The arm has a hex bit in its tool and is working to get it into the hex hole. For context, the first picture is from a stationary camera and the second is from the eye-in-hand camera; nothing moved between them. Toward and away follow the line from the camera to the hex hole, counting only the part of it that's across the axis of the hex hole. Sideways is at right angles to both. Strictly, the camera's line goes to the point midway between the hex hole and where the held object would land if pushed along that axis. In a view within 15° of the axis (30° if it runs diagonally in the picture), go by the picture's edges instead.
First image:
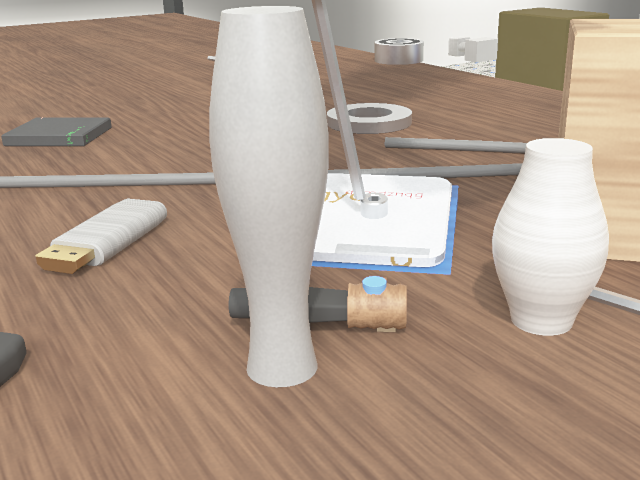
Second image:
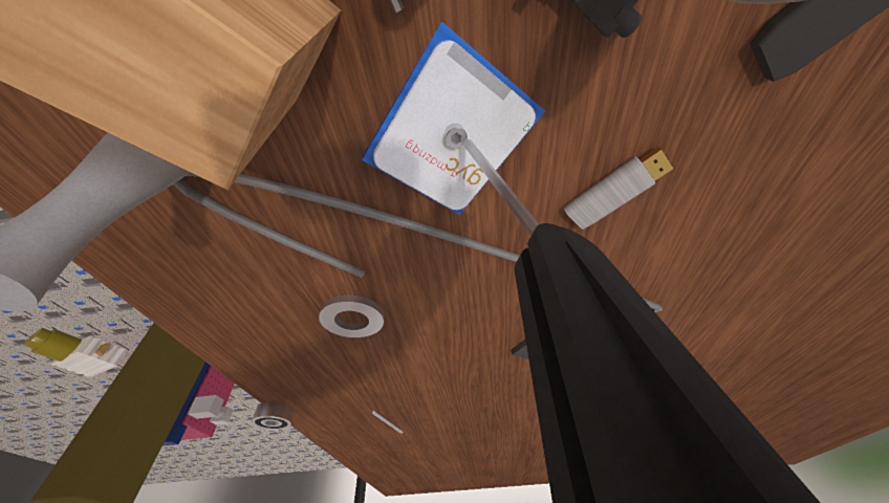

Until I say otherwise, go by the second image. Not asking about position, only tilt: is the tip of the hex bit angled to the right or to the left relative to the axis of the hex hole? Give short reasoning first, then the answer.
Tip at (466, 142)
50 mm back along its center line: (522, 213)
If it were straight, that would be at (496, 208)
The difference has a component of 22.3 px to the right
At about 3.65 px/mm, that's 22.3 / 3.65 = 6.1 mm
Its tail end leans asin(6.1 / 50) = 7° that way, so its tip points to the left
So: left
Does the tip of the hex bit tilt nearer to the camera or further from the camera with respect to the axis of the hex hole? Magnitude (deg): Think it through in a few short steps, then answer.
If it were straight, the hex bit would be seen about 23° from end-on
It's seen about 30° from end-on
Its tail end leans 30 - 23 = 7° further from the camera, so its tip points nearer to the camera
So: 7° nearer
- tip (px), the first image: (360, 197)
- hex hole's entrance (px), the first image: (374, 197)
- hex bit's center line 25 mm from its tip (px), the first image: (344, 124)
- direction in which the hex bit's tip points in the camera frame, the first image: [0.21, 0.84, 0.49]
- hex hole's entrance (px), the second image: (456, 138)
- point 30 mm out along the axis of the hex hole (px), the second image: (469, 172)
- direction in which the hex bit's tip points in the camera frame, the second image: [-0.27, -0.64, 0.72]
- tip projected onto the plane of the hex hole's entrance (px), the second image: (466, 142)
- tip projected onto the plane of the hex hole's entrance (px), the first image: (360, 198)
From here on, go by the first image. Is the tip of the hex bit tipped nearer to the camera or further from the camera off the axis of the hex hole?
further
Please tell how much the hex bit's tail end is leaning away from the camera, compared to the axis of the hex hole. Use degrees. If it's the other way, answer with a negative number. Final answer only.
-2
